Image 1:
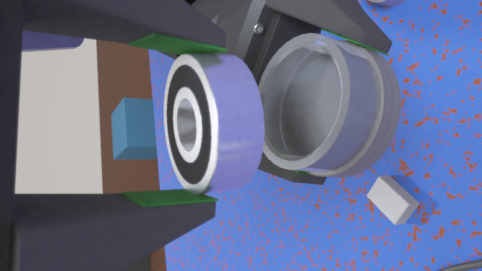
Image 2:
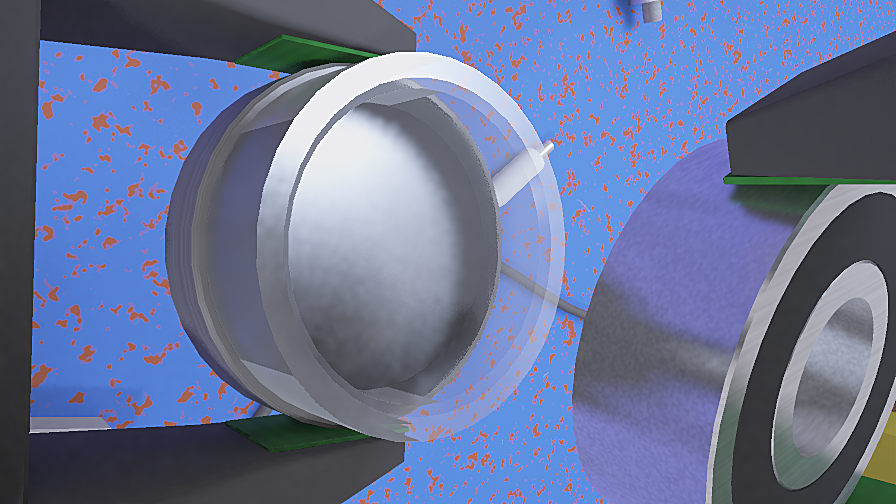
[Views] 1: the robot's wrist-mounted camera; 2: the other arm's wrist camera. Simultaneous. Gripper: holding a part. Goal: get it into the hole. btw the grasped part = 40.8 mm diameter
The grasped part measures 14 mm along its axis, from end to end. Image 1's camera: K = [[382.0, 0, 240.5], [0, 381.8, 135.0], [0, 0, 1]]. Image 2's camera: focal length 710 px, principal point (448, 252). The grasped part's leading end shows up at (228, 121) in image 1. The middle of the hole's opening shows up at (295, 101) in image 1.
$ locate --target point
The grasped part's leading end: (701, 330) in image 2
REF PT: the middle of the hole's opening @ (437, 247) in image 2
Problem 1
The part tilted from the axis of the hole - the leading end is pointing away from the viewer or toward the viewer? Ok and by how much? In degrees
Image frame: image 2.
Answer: 2° toward

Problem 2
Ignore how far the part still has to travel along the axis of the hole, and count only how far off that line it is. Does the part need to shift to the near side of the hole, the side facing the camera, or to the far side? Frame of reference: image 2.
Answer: near

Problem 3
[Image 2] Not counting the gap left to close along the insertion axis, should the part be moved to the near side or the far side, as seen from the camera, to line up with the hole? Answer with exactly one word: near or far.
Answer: near
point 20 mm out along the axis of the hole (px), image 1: (251, 91)
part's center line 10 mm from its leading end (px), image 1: (198, 124)
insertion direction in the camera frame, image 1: [0.82, 0.12, 0.56]
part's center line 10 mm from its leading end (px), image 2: (794, 363)
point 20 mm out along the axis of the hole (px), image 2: (552, 249)
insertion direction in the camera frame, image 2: [-0.64, -0.02, 0.77]
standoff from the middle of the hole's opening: 31.7 mm
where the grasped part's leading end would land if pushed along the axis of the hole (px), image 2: (495, 307)
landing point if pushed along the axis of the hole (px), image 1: (303, 134)
